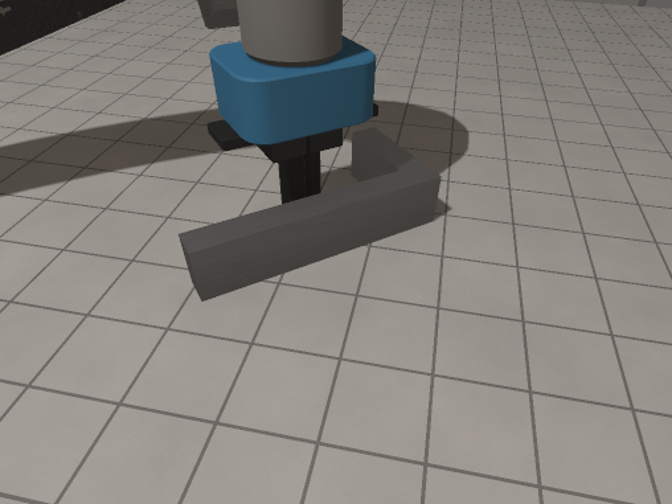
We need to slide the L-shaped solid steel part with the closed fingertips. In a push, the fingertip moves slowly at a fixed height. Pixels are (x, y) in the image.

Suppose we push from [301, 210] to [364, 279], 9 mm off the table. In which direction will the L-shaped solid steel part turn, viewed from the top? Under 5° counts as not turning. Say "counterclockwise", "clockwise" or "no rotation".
counterclockwise
